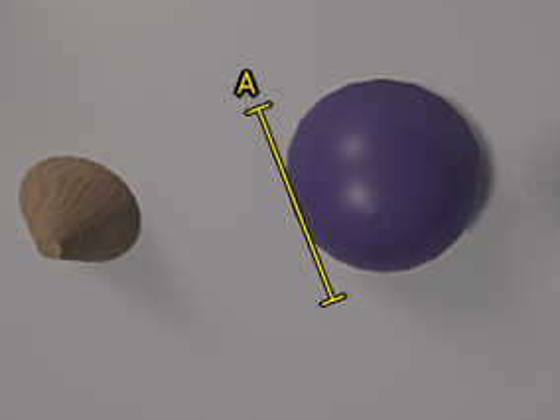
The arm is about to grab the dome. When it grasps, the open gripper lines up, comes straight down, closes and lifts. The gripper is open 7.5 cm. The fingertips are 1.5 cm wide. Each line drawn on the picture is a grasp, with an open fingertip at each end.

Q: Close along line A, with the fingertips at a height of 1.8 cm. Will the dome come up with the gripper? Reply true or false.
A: false
